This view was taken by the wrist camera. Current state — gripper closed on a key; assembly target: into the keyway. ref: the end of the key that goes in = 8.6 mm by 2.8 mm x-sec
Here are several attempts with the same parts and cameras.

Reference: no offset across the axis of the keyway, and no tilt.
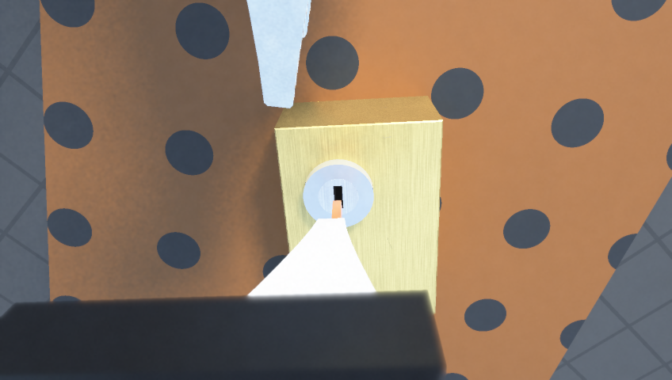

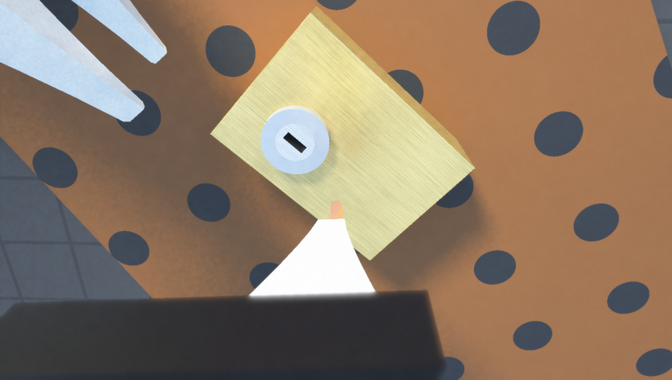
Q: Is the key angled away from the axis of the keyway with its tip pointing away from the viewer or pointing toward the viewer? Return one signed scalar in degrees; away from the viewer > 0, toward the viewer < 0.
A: 0
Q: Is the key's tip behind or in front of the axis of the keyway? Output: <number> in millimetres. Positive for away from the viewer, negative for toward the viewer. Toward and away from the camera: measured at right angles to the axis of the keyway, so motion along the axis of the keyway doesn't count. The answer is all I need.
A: 13.7
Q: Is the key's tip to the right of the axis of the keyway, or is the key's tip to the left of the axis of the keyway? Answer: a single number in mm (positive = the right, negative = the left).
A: 19.1
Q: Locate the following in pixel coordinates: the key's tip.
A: [338, 207]
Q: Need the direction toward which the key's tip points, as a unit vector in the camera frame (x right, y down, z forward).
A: [0.04, -0.42, 0.91]

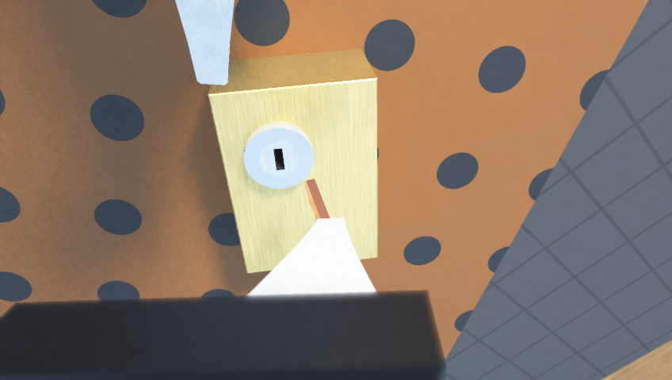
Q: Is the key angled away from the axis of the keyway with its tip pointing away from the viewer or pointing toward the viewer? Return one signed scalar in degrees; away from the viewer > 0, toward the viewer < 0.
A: -11
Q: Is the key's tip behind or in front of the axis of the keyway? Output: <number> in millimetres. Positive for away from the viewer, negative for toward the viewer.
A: -1.4
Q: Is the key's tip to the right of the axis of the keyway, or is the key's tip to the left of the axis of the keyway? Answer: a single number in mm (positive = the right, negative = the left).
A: 9.4
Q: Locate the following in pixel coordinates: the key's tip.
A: [308, 183]
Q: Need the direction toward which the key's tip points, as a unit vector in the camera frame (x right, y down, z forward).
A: [-0.29, -0.67, 0.69]

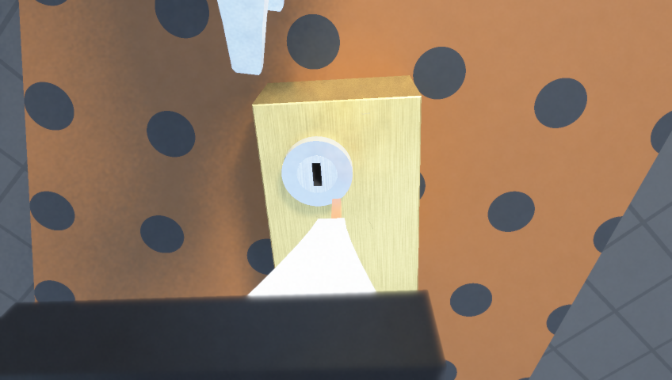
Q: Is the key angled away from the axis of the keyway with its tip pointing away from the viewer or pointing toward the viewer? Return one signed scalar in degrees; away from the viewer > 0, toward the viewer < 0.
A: -1
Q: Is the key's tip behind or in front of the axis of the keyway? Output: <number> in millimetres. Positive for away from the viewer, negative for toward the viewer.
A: 6.3
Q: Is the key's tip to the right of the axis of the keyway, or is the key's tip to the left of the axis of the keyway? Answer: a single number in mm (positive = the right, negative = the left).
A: 8.2
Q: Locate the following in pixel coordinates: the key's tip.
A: [337, 205]
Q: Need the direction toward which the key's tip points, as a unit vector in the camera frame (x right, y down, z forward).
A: [0.02, -0.44, 0.90]

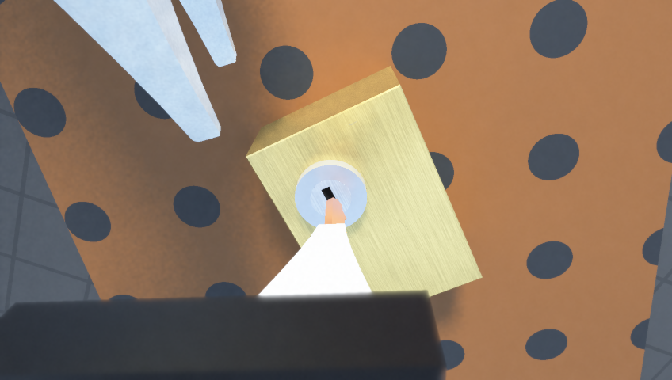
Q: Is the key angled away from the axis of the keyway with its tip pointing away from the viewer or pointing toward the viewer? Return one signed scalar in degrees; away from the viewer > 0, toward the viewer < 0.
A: -3
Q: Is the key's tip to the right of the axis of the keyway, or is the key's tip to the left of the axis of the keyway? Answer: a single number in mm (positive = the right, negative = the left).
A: 2.1
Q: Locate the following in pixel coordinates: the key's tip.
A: [336, 204]
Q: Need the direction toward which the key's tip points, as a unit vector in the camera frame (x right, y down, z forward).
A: [0.01, -0.47, 0.88]

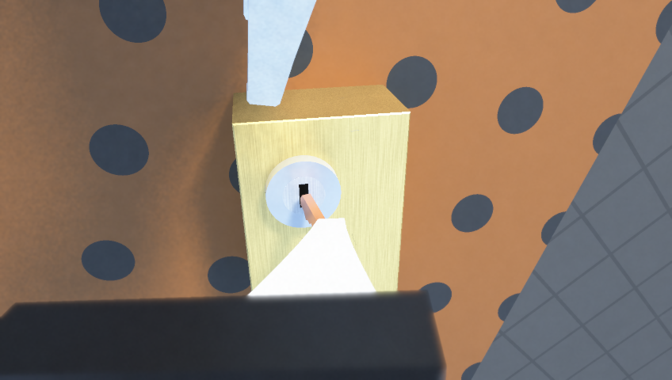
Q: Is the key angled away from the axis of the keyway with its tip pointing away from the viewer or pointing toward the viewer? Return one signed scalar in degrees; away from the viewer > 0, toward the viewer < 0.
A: -5
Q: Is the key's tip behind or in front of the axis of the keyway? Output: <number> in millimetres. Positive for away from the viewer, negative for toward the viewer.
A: 1.5
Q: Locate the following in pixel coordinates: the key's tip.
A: [304, 200]
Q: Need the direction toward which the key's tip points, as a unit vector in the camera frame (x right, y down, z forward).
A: [-0.34, -0.49, 0.80]

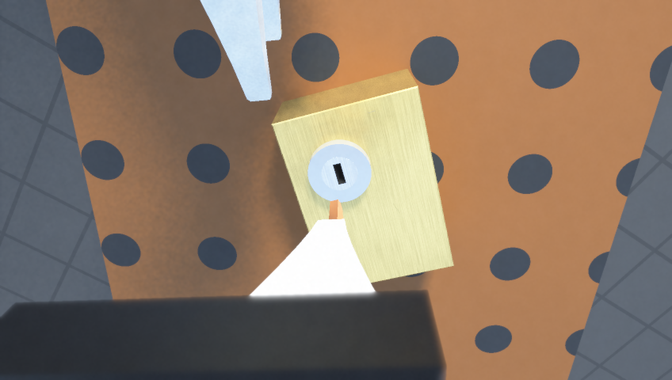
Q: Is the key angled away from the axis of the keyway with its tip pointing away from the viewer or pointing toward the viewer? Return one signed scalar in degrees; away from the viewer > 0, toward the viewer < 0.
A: 0
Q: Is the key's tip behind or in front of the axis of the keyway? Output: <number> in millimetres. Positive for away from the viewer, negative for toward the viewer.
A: 0.1
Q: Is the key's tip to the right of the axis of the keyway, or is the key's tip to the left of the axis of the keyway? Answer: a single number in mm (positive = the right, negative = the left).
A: -0.1
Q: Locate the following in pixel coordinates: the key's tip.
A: [337, 207]
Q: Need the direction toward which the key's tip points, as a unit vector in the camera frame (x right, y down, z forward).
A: [0.03, -0.43, 0.90]

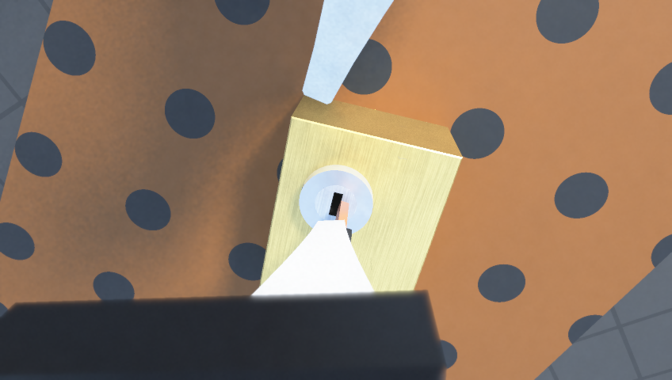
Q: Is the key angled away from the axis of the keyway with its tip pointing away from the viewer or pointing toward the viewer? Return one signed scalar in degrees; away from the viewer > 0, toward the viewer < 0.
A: 0
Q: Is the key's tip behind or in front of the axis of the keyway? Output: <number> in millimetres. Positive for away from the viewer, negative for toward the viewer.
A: 1.2
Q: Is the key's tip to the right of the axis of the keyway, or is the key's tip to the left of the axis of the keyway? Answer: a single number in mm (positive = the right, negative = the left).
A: 2.4
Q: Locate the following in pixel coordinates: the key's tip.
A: [342, 208]
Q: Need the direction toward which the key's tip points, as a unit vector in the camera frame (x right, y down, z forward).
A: [0.08, -0.41, 0.91]
